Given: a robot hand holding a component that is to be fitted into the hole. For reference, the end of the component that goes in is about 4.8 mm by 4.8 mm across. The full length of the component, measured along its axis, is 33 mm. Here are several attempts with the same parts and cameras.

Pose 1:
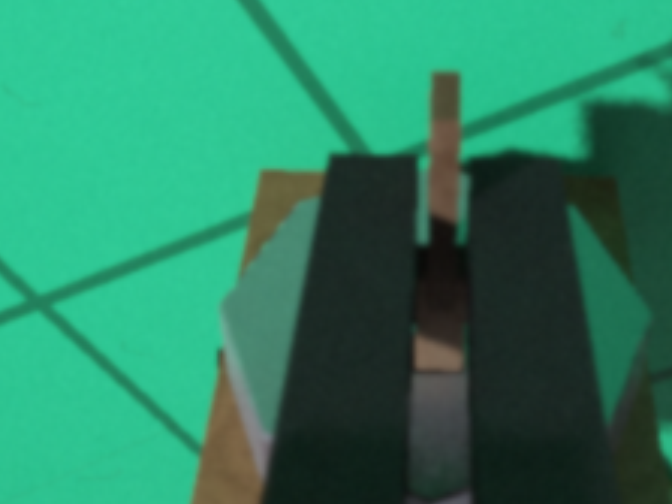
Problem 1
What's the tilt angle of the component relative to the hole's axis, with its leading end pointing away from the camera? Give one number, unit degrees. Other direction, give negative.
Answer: 0
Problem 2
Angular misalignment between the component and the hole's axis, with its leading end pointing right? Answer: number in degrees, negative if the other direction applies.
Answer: 0
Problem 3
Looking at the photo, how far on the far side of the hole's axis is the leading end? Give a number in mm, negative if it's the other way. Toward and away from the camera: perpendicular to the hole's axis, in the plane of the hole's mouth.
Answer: 0.0
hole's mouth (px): (437, 353)

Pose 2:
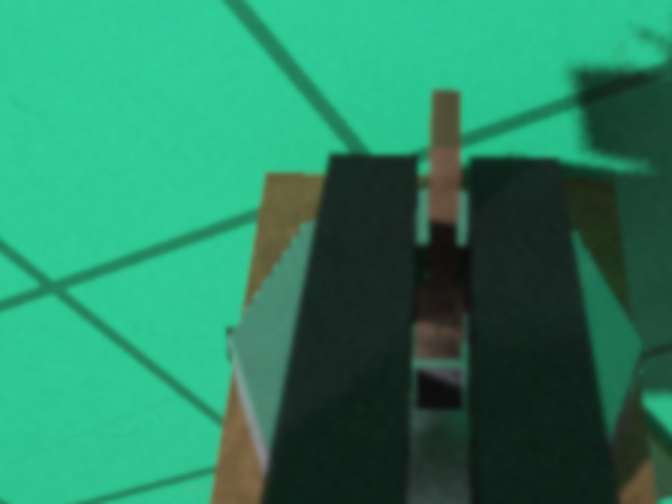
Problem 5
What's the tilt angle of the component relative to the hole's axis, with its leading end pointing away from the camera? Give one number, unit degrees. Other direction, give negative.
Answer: +1
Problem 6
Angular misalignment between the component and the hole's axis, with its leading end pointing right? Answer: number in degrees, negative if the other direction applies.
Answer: 0
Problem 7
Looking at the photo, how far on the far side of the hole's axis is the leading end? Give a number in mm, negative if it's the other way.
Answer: +1.5
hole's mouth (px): (439, 388)

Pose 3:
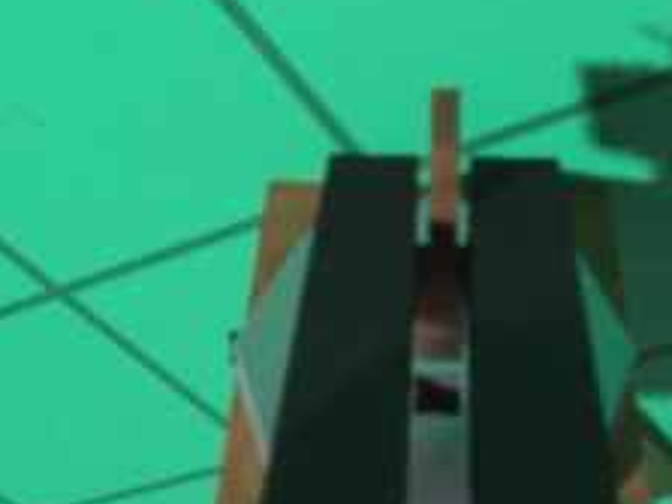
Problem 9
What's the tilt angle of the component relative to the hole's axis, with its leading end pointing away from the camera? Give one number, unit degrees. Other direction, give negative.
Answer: 0
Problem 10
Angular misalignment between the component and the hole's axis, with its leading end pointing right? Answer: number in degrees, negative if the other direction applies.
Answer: 0
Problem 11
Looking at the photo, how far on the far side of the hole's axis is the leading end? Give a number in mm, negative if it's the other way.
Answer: 0.0
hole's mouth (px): (438, 393)

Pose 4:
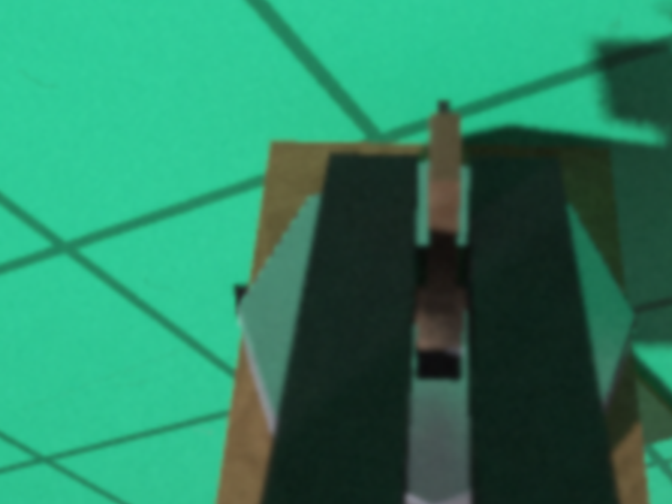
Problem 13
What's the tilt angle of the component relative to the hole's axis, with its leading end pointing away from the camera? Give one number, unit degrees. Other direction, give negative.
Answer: +5
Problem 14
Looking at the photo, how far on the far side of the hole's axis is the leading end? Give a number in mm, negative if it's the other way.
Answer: -1.3
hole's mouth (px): (439, 359)

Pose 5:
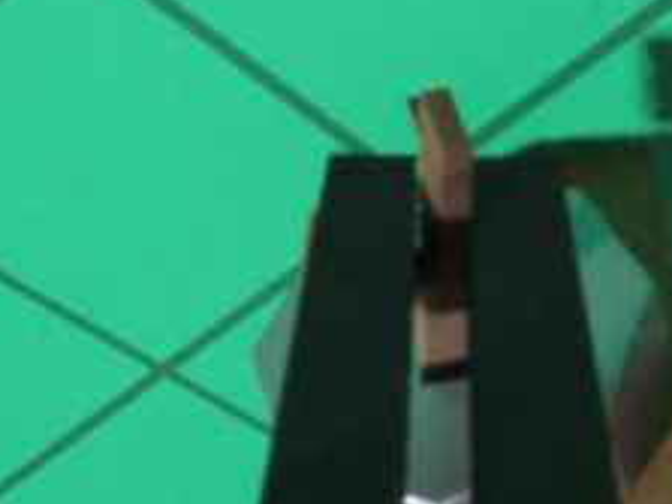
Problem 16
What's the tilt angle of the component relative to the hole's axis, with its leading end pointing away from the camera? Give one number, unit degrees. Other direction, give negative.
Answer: +12
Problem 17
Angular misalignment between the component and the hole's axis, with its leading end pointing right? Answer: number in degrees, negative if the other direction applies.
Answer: -14
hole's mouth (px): (445, 362)

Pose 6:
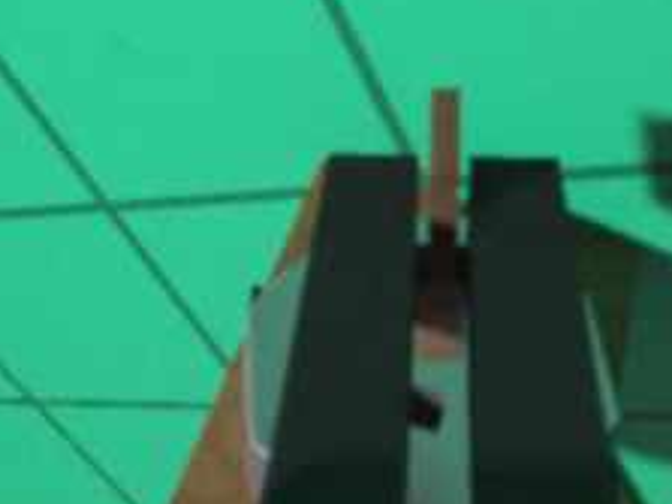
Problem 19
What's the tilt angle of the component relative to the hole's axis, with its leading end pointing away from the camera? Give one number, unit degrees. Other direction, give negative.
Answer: 0
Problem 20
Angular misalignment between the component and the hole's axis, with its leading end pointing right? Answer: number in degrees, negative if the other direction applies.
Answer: +8
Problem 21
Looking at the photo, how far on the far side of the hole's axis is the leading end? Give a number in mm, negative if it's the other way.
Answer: -1.4
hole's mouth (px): (421, 406)

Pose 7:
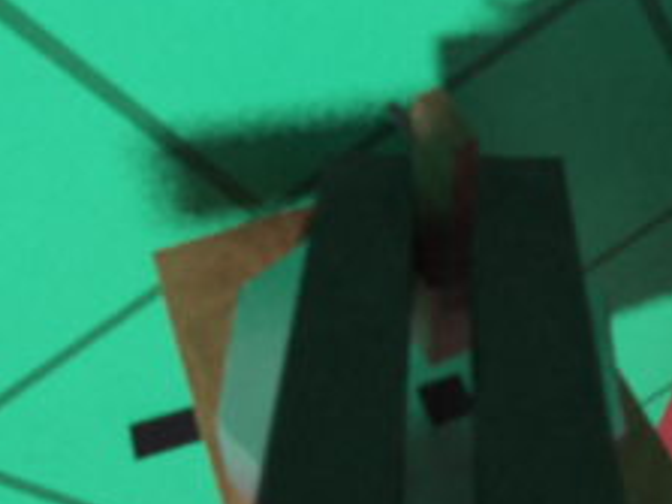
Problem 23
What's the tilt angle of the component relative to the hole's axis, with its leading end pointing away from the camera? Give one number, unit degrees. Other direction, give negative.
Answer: 0
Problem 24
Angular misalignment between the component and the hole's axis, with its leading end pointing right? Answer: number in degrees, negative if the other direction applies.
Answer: 0
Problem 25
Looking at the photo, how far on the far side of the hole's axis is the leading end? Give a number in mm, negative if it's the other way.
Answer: +2.0
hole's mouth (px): (446, 399)

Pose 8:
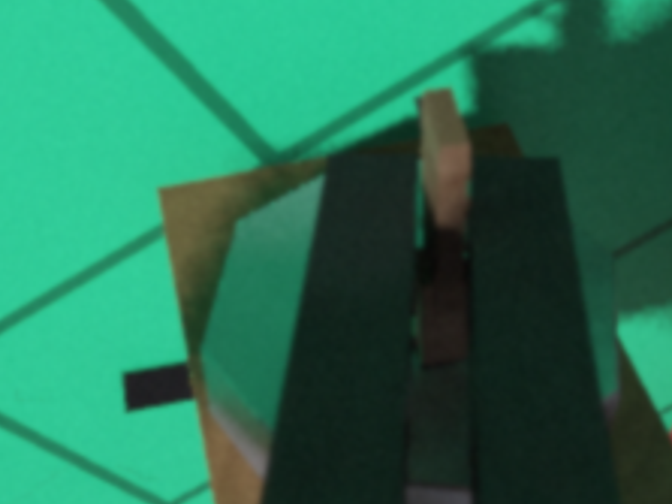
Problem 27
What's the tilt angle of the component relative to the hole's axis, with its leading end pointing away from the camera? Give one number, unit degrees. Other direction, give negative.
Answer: +2
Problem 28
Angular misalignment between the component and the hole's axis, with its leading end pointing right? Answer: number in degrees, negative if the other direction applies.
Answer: +2
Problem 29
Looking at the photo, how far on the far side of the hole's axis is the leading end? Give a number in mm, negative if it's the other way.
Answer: 0.0
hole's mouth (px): (438, 344)
